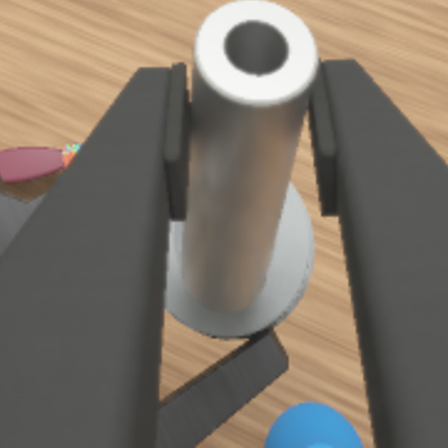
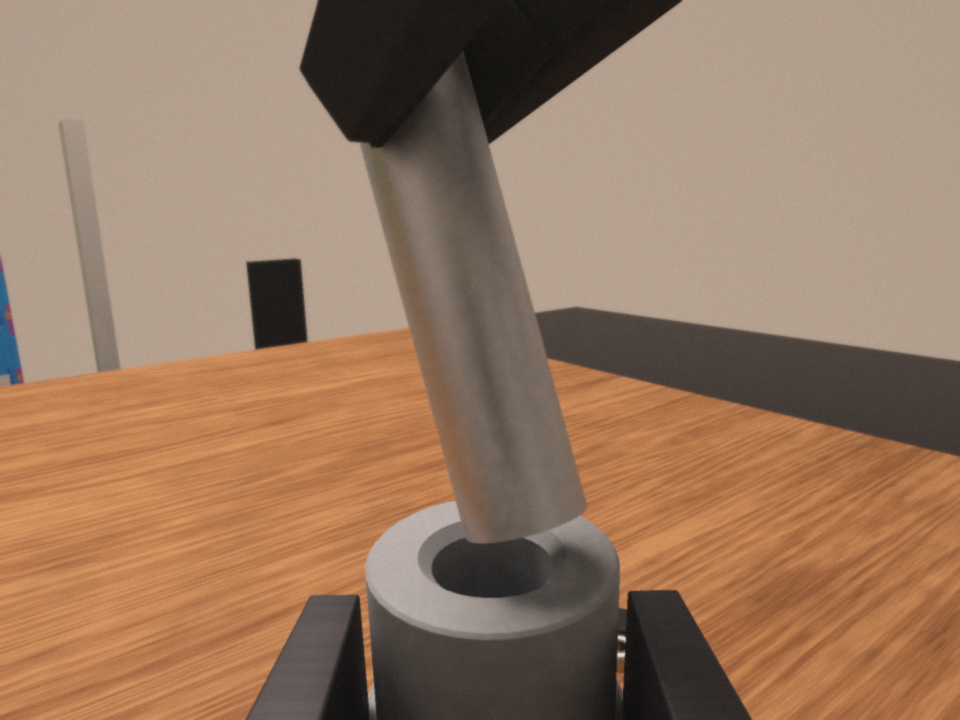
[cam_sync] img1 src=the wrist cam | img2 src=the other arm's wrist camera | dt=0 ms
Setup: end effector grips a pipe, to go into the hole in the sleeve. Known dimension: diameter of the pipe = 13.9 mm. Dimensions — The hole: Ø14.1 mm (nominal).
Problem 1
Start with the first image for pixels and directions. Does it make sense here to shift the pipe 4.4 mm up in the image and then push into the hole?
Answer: Not yet. Tilt the pipe's back end 6.5° left and 20.3° down in the image, pivoting on its tip. Then make that move, and guide it straight in.
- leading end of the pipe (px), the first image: x=223, y=265
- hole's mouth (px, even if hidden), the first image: x=224, y=237
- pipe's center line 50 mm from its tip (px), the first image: x=249, y=95
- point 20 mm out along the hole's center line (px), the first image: x=217, y=230
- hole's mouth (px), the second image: x=492, y=553
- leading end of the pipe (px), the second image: x=526, y=520
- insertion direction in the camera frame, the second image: [0.02, 0.97, 0.26]
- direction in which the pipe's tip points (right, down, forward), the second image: [0.26, 0.96, -0.03]
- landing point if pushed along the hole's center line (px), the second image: x=526, y=562
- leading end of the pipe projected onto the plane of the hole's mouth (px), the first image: x=225, y=266
